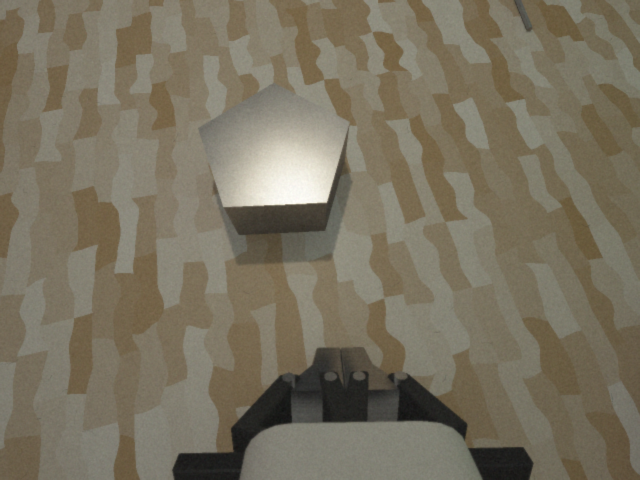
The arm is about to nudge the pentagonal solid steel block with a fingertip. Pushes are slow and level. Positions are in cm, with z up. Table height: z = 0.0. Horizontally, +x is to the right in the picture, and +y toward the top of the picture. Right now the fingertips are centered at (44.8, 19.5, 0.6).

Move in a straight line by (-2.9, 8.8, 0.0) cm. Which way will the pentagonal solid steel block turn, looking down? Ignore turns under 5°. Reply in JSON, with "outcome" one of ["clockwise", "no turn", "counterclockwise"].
{"outcome": "no turn"}
